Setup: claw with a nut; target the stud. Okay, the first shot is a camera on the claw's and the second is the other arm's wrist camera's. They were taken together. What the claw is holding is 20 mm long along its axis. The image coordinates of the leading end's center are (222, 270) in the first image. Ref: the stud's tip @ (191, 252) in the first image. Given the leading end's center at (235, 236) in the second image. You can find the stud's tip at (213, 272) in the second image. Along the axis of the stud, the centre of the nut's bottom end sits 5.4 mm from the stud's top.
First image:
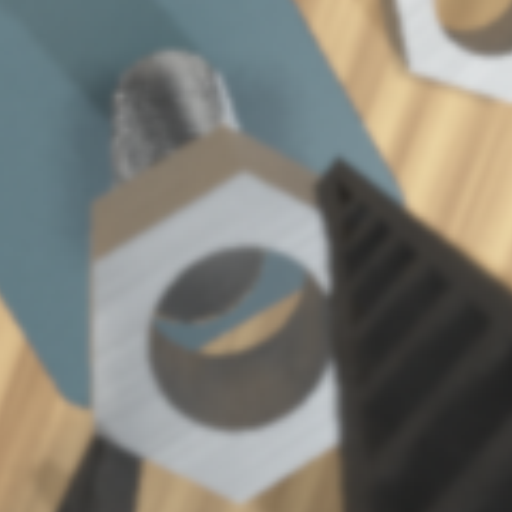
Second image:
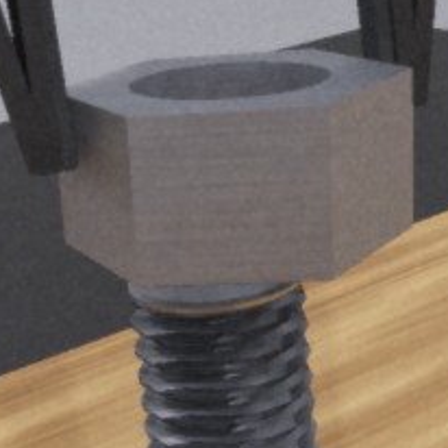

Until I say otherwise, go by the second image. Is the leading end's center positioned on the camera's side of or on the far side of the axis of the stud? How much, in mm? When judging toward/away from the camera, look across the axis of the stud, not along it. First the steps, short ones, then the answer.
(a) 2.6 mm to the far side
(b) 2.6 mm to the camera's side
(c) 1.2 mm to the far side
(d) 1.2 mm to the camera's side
The second image: leading end at (235, 236), stud at (213, 272)
The first image: leading end at (222, 270), stud at (191, 252)
Let g be the gap along the axis, d the offset away from the second image's camera, and s the offset to the right in the second image
s ≈ 3.3 mm
In the second image it looks 4.3 mm out along the axis: 0.95 g + 0.33 d = 4.3
In the first image it looks 3.3 mm out along the axis: 0.43 g - 0.83 d - 0.36 s = 3.3
Solving: g = 5.4 mm, d = -2.6 mm
Answer: b

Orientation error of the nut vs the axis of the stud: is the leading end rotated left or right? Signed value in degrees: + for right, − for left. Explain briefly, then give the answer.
Leading end at (235, 236)
20 mm back along its center line: (228, 82)
If it were straight, that would be at (220, 83)
The difference has a component of 7.8 px right
At about 8.15 px/mm, that's 7.8 / 8.15 = 1.0 mm
Its back end leans asin(1.0 / 20) = 3° that way, so its leading end points left
Answer: -3
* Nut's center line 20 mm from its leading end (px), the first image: (241, 337)
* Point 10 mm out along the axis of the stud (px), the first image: (196, 284)
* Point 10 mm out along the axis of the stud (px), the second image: (206, 199)
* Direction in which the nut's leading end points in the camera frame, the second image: [0.09, 0.95, 0.32]
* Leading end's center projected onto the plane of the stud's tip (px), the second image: (239, 276)
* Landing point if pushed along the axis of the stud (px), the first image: (218, 254)
